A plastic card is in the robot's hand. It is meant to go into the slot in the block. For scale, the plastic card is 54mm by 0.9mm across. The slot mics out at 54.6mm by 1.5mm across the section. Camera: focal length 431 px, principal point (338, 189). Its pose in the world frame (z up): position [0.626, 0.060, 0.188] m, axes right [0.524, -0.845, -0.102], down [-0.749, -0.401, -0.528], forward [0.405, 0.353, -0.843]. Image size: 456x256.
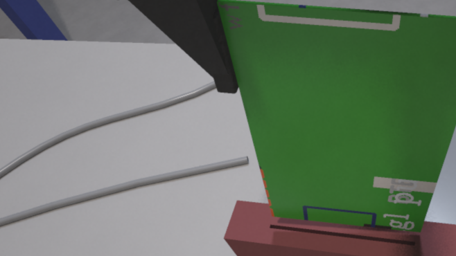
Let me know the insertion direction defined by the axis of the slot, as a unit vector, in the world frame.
[0.00, 0.00, -1.00]

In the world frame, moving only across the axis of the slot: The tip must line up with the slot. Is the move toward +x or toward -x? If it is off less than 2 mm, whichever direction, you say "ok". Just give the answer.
-x

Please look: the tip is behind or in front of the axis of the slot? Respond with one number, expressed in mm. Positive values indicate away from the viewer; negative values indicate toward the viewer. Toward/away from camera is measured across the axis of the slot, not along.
+1.7

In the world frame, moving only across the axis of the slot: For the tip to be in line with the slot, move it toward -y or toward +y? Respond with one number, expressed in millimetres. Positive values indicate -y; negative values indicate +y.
-0.9

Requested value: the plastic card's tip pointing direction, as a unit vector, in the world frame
[-0.08, 0.07, -0.99]

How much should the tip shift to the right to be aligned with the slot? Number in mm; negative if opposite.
-2.7

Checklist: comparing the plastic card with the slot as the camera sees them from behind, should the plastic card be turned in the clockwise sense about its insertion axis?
Yes

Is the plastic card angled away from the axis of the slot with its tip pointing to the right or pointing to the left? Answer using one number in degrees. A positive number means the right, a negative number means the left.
-6

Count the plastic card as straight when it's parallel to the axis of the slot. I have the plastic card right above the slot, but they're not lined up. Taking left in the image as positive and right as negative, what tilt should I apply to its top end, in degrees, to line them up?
6°

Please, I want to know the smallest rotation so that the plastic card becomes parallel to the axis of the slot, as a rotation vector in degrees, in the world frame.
[-4, -5, 0]

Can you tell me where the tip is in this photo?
(345, 223)

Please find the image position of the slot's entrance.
(340, 234)

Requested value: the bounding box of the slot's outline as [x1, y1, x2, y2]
[271, 224, 412, 245]

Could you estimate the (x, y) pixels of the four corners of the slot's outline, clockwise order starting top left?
(272, 224), (412, 241), (412, 245), (271, 228)

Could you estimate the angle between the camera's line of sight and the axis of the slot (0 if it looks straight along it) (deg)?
27

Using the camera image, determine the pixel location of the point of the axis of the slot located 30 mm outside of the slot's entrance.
(330, 192)

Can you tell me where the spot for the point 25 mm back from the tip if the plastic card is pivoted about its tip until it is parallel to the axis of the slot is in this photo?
(338, 186)

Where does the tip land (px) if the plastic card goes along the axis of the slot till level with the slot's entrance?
(346, 229)

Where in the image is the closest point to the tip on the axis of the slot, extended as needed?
(339, 229)
